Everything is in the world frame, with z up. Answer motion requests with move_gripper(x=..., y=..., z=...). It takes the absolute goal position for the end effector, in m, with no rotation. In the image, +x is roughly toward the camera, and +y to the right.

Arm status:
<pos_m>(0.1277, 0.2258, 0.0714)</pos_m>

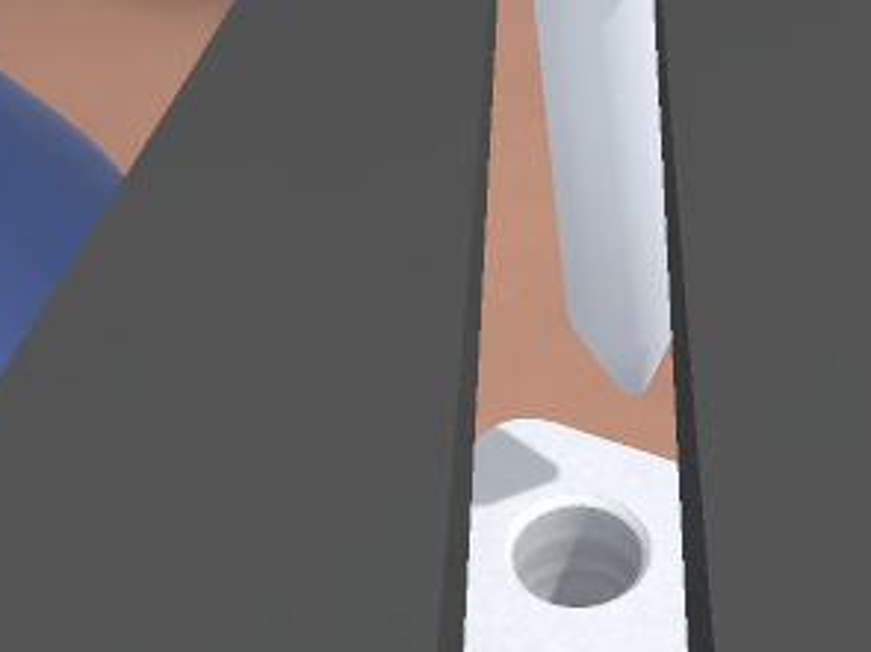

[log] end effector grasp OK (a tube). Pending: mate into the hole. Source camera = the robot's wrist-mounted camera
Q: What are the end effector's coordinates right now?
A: (0.1277, 0.2258, 0.0714)
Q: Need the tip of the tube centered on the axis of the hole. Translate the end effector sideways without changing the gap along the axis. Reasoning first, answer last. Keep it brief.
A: Now at (0.1277, 0.2258, 0.0714)
Move by (0.0068, -0.0040, 0.0000)
x: 0.1277 + 0.0068 = 0.1345
y: 0.2258 - 0.0040 = 0.2218
z: 0.0714 + 0.0000 = 0.0714
Answer: move_gripper(x=0.1345, y=0.2218, z=0.0714)
